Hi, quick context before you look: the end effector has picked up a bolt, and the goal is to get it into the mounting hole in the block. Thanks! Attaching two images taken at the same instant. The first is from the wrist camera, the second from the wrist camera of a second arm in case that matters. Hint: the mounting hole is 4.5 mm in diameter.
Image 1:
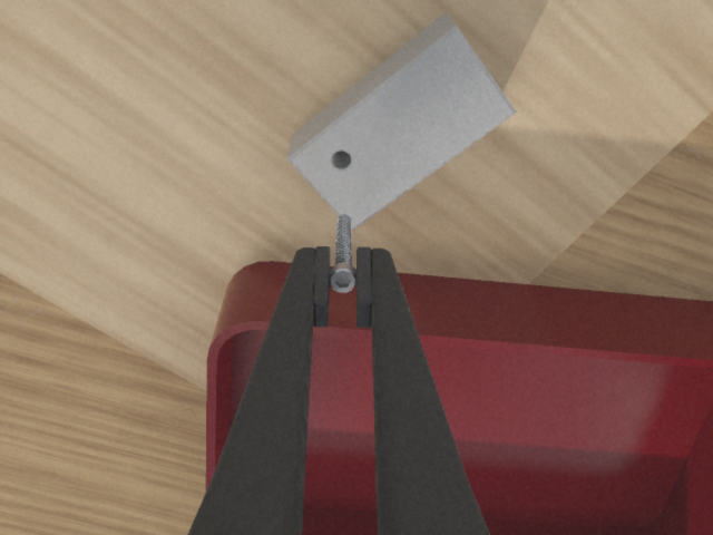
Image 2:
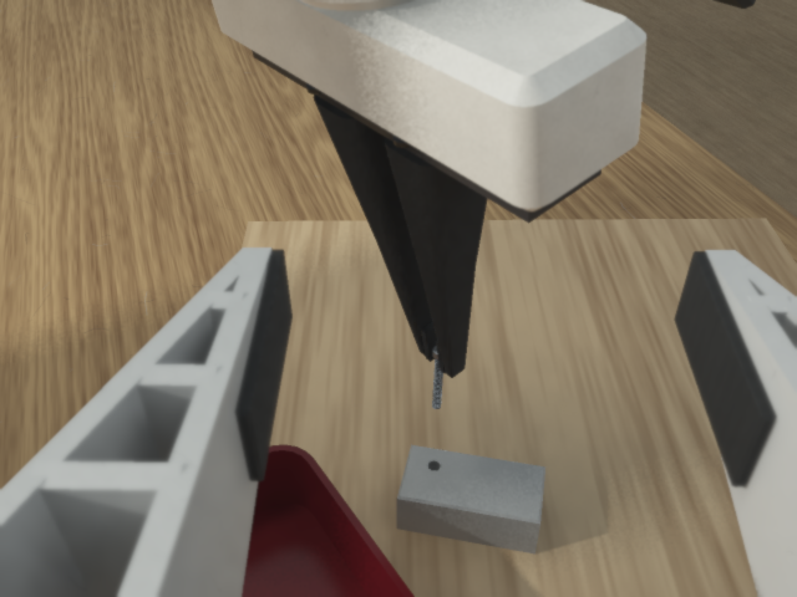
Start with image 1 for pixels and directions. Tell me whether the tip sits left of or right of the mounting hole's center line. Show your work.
Tip at [344, 220], mounting hole at [341, 160]
Gap along the axis ≈ 30.8 mm
Pushed straight in, it lands at [344, 163]
Its miss has a component of 3.4 px right
Scale that way ≈ 4.24 px/mm
Offset = 3.4 / 4.24 = 0.8 mm
=> Right
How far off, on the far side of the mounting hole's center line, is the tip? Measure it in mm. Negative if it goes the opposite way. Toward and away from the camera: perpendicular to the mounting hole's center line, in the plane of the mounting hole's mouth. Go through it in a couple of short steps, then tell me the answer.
Image 1: tip at [344, 220], mounting hole at [341, 160]
Image 2: tip at [436, 406], mounting hole at [434, 465]
Let g be the gap along the axis, d the offset away from image 1's camera, and s the offset to the right in image 1
s ≈ 0.8 mm
In image 1 it looks 11.6 mm out along the axis: 0.35 g + 0.94 d - 0.01 s = 11.6
In image 2 it looks 18.9 mm out along the axis: 0.64 g - 0.51 d - 0.57 s = 18.9
Solving: g = 30.9 mm, d = 0.8 mm
=> 0.8
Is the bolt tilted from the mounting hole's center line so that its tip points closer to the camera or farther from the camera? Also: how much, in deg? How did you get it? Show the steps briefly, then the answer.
If it were straight, the bolt would be seen about 26° from end-on
It's seen about 24° from end-on
Its rear end leans 26 - 24 = 2° closer to the camera, so its tip points farther from the camera
=> Farther, 2°
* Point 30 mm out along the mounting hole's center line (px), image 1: [340, 214]
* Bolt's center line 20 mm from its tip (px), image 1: [343, 267]
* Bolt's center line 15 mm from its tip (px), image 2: [438, 372]
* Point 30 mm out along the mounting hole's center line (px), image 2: [436, 405]
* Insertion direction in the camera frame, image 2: [0.00, 0.79, 0.62]
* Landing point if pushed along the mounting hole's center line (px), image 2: [433, 467]
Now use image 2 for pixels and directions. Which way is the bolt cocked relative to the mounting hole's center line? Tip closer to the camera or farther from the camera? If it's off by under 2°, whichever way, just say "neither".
neither
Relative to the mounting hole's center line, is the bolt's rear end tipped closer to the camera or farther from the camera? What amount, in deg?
Farther, 1°
